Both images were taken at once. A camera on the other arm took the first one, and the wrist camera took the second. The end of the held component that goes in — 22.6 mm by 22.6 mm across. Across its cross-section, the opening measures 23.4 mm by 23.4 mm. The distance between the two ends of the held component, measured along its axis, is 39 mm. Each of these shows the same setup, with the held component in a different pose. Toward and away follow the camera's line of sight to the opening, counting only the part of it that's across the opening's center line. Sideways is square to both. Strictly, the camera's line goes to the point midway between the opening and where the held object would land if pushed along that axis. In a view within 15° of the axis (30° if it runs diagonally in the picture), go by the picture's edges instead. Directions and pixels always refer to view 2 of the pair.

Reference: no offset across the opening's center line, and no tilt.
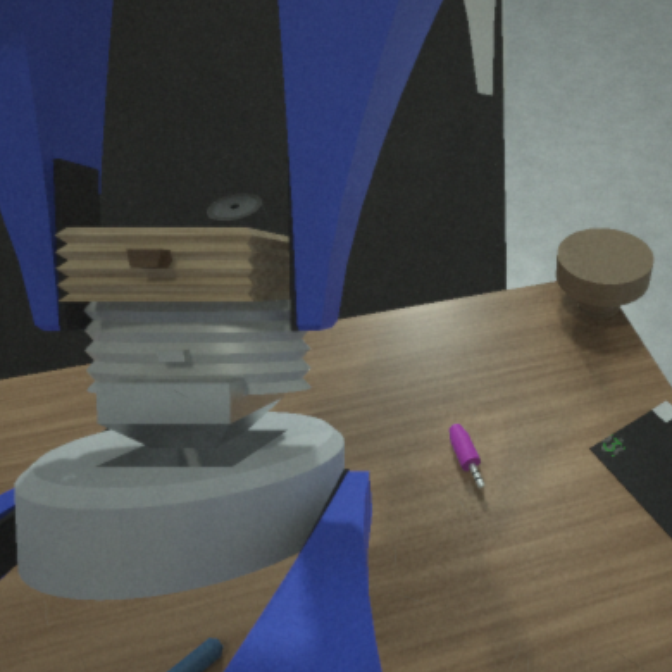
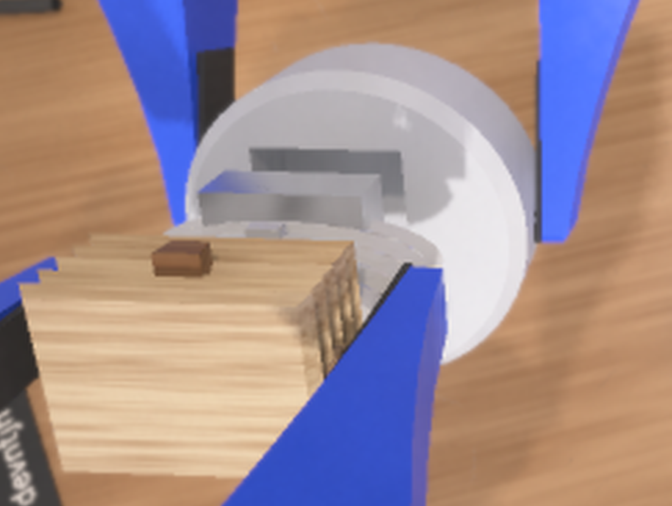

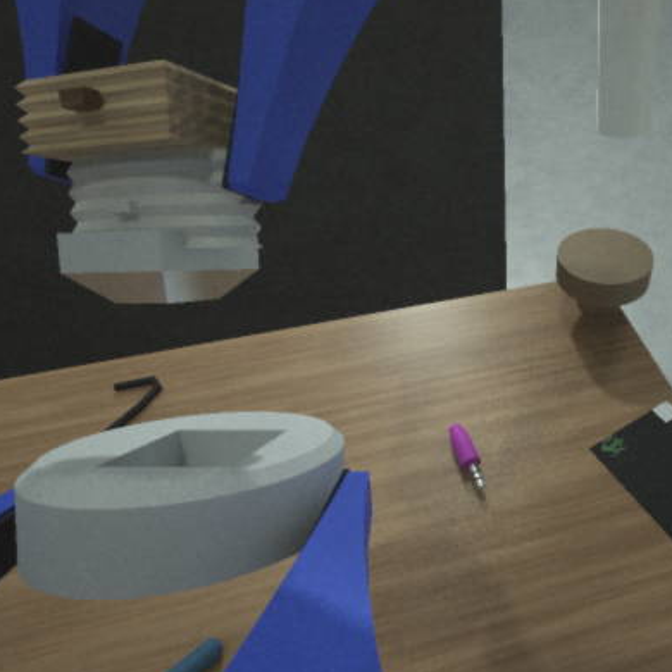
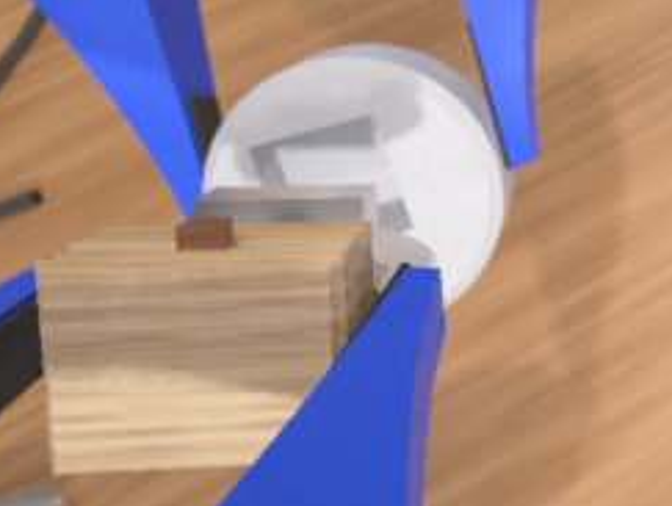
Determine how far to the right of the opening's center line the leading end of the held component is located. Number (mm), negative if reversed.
+6.2
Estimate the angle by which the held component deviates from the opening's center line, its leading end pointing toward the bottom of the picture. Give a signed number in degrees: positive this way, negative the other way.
+3
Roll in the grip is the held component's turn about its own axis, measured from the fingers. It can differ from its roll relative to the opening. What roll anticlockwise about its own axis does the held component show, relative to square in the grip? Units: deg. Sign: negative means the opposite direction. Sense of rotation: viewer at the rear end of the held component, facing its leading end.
+1
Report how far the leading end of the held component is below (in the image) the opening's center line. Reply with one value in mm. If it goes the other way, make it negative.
-0.4
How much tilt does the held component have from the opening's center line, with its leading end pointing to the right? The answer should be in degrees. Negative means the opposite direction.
-1
